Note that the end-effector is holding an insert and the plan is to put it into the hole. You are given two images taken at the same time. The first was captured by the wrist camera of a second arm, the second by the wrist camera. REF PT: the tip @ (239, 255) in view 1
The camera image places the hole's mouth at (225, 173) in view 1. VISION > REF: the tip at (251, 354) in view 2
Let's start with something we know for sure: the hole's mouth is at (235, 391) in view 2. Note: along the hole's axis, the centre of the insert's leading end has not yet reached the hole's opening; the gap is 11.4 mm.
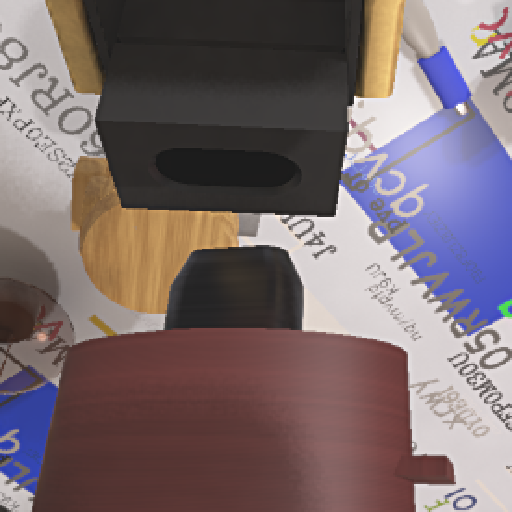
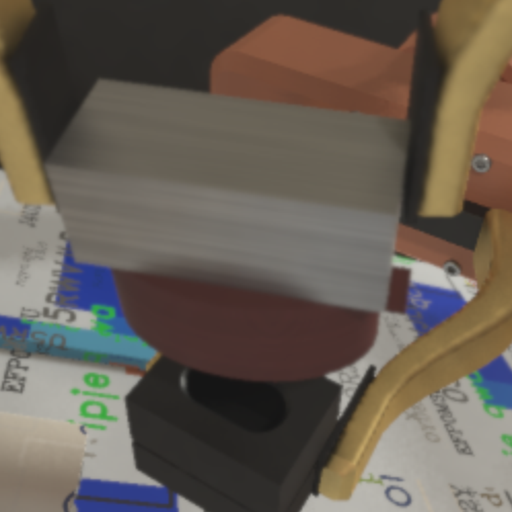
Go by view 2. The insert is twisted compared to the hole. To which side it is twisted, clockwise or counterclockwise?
Counterclockwise

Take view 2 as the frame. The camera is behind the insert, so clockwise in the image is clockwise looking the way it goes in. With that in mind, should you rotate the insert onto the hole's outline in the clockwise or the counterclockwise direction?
Rotate it in the clockwise direction.

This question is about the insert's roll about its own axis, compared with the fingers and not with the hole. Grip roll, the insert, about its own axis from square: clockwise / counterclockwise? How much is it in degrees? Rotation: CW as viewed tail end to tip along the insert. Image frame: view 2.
9° clockwise

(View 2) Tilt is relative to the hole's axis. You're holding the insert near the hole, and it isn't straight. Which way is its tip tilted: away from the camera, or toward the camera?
away

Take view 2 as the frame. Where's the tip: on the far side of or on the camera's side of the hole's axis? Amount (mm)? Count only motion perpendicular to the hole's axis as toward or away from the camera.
1 mm to the camera's side

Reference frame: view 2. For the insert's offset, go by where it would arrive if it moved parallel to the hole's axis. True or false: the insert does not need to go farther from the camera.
False

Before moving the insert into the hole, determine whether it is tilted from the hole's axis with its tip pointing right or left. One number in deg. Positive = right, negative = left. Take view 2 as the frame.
3

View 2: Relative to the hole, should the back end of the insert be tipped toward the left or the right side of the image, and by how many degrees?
Toward the right side, 3 degrees

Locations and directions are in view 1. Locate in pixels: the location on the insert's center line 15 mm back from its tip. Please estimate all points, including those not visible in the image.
(226, 392)

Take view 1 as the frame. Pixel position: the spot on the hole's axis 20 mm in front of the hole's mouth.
(208, 328)

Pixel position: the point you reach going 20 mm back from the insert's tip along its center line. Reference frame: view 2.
(245, 276)

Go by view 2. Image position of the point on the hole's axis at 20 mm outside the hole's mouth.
(235, 314)

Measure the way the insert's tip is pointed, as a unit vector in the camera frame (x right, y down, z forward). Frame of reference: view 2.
[-0.01, 0.72, 0.69]

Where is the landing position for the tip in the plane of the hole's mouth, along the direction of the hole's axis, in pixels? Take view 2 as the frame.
(250, 396)

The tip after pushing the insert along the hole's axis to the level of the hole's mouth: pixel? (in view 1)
(246, 171)
